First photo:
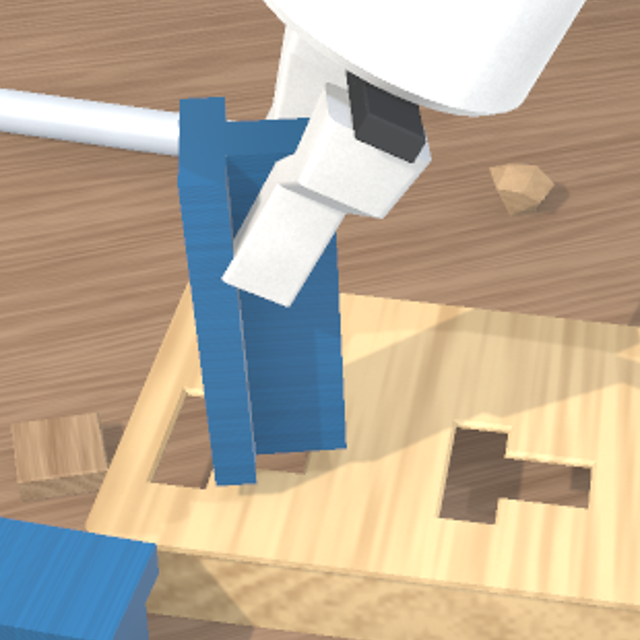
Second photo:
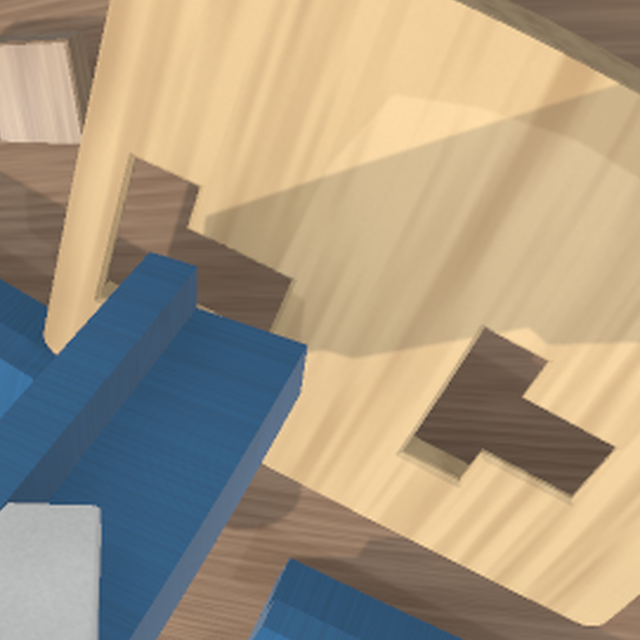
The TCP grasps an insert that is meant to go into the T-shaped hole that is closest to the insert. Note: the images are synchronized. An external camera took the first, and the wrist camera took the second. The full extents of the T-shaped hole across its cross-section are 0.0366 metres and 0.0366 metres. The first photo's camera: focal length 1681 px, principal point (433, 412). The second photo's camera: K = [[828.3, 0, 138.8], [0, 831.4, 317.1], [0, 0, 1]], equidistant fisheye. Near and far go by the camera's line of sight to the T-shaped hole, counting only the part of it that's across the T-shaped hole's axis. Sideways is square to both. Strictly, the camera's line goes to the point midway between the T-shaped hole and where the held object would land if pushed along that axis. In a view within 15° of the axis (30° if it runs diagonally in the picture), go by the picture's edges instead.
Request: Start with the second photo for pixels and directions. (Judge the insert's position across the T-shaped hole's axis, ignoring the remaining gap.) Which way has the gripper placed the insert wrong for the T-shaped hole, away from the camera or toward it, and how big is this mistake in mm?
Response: Away from the camera, 2.7 mm.
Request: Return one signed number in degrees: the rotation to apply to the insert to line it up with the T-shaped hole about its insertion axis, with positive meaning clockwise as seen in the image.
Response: 13
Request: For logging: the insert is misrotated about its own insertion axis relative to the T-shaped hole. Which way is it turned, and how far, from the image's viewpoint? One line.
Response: counterclockwise 13 degrees
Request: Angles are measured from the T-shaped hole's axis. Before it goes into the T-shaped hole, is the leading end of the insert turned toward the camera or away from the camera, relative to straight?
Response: toward
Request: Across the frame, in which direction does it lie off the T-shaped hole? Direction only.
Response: right
